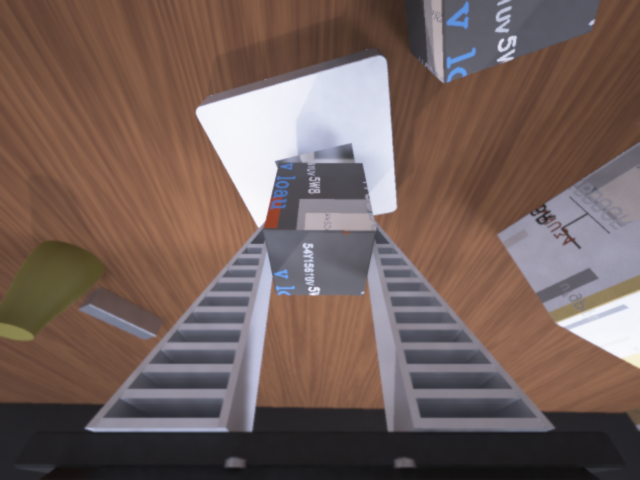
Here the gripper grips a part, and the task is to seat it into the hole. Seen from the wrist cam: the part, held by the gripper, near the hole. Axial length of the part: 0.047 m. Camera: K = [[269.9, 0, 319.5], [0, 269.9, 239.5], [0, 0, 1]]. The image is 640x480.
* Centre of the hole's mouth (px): (321, 185)
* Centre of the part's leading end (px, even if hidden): (320, 196)
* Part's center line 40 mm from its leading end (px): (319, 254)
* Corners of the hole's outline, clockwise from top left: (274, 160), (351, 142), (363, 206), (297, 219)
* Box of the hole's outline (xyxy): [274, 142, 363, 219]
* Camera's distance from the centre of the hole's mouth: 15.1 cm
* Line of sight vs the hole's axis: 33 degrees
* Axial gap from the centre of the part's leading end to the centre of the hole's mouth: 11.7 mm
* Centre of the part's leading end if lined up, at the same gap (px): (321, 198)
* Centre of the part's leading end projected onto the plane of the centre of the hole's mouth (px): (320, 183)
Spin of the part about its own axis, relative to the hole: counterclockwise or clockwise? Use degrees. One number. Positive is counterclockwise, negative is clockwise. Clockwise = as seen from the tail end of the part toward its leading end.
-14
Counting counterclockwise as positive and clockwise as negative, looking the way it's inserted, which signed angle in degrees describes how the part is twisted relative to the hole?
-14°
